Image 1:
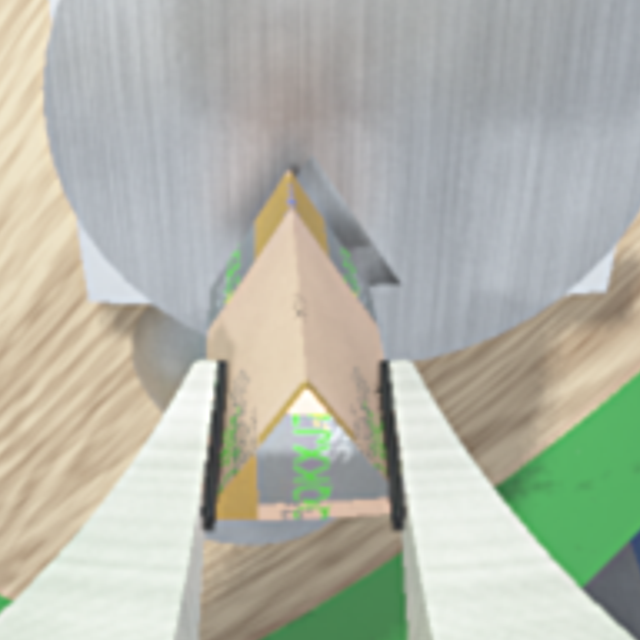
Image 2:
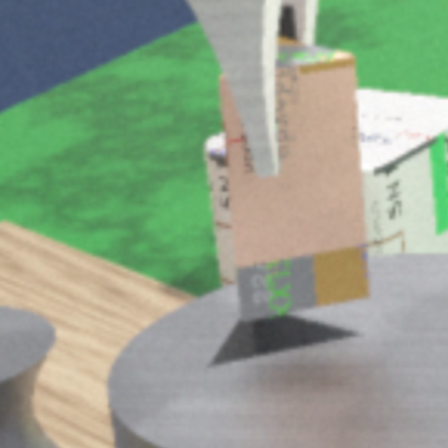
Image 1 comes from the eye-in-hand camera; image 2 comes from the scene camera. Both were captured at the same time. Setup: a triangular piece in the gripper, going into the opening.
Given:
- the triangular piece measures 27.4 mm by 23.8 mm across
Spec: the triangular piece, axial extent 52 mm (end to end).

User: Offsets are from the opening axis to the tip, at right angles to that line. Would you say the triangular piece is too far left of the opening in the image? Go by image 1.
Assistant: Yes

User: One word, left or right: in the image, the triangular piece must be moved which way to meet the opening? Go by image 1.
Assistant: right

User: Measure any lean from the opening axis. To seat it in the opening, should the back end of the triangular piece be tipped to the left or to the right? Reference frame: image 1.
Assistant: left

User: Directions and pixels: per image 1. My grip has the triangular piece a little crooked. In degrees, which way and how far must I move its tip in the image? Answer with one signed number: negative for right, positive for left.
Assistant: -2°

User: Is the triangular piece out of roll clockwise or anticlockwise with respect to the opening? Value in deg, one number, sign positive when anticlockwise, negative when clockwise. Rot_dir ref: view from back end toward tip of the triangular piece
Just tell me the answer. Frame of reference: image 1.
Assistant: 0

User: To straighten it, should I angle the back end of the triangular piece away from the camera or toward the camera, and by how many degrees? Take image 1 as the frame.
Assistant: Away from the camera, 2 degrees

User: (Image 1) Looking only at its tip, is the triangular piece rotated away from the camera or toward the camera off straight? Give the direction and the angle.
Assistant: Away from the camera, 2°

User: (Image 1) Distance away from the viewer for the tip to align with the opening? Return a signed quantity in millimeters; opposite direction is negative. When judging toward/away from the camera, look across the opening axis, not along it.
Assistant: 4

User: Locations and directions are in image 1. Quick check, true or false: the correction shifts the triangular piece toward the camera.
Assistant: False
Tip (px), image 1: (289, 250)
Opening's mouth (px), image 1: (311, 245)
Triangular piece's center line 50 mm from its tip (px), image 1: (306, 470)
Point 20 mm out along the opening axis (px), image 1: (314, 318)
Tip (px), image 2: (295, 294)
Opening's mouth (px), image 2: (273, 334)
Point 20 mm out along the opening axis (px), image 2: (262, 243)
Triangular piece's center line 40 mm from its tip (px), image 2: (280, 110)
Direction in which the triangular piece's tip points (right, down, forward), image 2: [0.08, 0.87, 0.49]
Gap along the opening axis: 7 mm
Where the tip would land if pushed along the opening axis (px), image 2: (298, 327)
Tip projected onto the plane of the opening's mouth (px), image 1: (289, 225)
